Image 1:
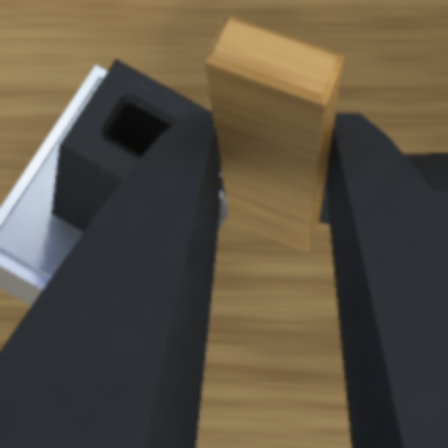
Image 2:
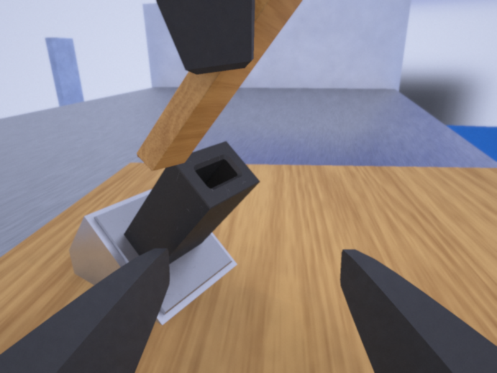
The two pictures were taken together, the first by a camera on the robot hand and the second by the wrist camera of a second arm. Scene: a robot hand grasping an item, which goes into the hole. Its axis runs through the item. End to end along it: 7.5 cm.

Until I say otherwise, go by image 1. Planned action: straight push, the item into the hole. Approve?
No. Tilt the item's back end 14° right, pivoting on its leading end. Roll it 4° clockwise, as seen from its back end. Move the item 24.5 mm left and 19.6 mm toward the top of the picture. Then slide it straight in.

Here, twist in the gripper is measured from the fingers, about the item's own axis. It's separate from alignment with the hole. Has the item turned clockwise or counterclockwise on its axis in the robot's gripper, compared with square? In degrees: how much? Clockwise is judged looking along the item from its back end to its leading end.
clockwise, 21°

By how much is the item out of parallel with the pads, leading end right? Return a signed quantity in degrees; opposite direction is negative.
0
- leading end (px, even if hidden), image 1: (273, 220)
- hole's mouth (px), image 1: (153, 136)
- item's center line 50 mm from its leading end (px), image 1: (274, 127)
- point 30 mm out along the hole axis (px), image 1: (174, 83)
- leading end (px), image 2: (160, 160)
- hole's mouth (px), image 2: (219, 170)
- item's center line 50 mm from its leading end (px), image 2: (256, 20)
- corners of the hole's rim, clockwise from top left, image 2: (195, 168), (226, 156), (240, 173), (211, 187)
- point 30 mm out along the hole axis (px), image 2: (260, 118)
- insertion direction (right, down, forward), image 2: [-0.53, 0.57, 0.62]
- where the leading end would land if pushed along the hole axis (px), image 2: (148, 179)
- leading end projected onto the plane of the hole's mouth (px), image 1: (261, 233)

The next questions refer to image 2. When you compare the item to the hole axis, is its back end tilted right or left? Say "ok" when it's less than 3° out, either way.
ok

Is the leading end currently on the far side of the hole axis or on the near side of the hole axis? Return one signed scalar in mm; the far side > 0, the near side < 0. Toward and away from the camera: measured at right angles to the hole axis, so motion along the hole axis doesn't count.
-25.1

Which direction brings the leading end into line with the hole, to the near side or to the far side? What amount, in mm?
far side, 25.1 mm
